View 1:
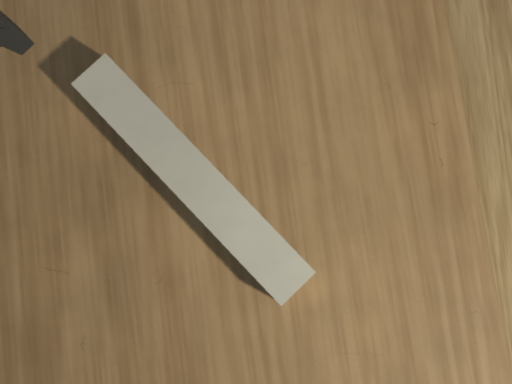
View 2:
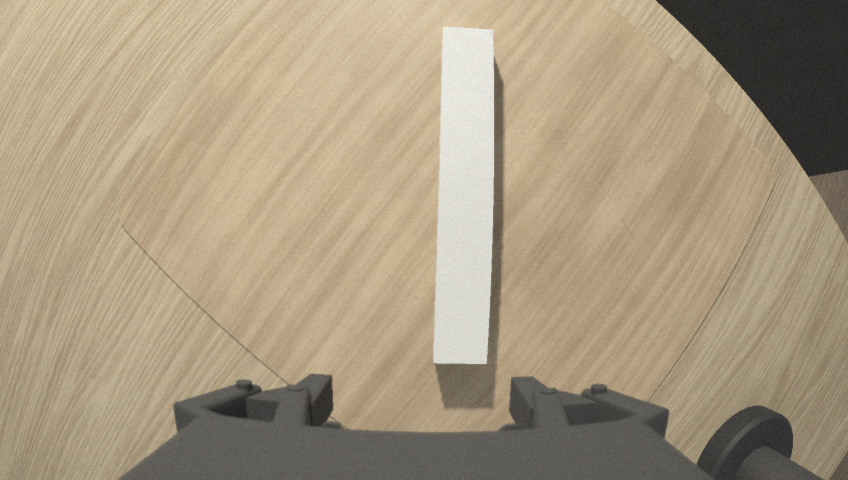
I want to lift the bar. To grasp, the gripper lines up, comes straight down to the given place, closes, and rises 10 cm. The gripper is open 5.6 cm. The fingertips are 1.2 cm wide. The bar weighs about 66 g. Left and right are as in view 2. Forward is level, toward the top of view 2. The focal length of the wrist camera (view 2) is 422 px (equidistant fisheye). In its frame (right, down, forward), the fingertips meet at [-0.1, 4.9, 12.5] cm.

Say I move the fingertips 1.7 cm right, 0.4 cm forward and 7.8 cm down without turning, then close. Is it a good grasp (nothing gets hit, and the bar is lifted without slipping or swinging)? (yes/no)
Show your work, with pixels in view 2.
Open fingertips: [399, 332] and [512, 332]
Their height above the table: 1.8 cm
Way in: clear.
Between the pads: nothing. They close 0.3 cm short of it.
Answer: no

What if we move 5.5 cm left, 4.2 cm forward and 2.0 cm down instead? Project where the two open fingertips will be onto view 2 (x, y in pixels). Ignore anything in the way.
[203, 257] and [344, 260]

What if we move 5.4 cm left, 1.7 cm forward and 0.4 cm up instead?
[175, 335] and [334, 348]

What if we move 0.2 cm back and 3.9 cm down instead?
[352, 365] and [490, 367]

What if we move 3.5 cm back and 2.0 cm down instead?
[348, 457] and [494, 458]

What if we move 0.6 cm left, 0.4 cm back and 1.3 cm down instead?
[325, 388] and [486, 391]

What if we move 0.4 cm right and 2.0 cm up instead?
[333, 418] and [539, 418]

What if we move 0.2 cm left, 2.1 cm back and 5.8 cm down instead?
[356, 391] and [478, 392]
